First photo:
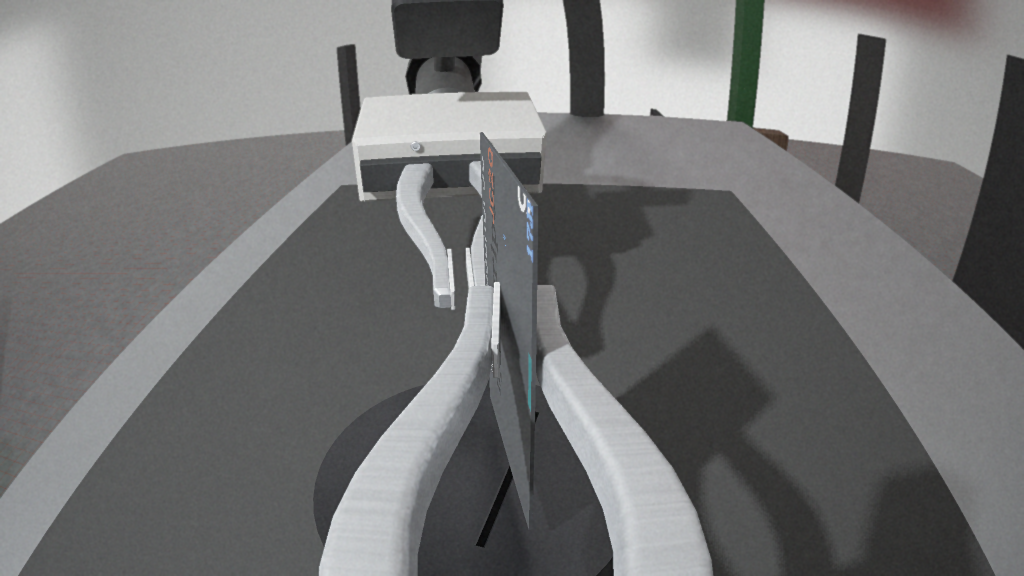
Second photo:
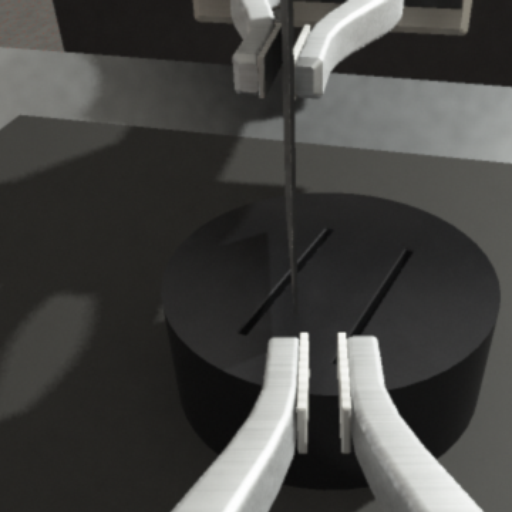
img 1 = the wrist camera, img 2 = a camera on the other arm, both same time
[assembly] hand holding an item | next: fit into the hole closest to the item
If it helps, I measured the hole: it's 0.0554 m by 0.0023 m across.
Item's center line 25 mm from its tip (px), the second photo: [289, 173]
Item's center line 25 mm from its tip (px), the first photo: [507, 391]
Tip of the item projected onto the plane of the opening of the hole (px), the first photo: [508, 471]
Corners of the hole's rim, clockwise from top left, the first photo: [531, 412], [537, 413], [483, 545], [475, 543]
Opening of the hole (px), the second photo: [290, 276]
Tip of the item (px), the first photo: [508, 456]
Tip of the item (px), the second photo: [291, 255]
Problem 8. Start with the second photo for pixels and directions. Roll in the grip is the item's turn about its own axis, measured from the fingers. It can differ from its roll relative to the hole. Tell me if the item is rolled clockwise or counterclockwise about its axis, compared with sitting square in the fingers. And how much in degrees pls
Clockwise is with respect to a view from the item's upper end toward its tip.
12° counterclockwise
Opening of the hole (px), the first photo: [510, 472]
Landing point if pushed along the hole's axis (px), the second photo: [291, 276]
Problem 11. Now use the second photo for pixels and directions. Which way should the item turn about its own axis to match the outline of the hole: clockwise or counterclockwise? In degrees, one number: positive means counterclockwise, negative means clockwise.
-29
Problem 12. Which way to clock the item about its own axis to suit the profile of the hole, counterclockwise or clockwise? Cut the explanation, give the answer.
Clockwise
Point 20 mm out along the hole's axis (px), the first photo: [509, 424]
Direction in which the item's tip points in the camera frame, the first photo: [0.01, 0.87, 0.49]
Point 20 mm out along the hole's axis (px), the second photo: [288, 214]
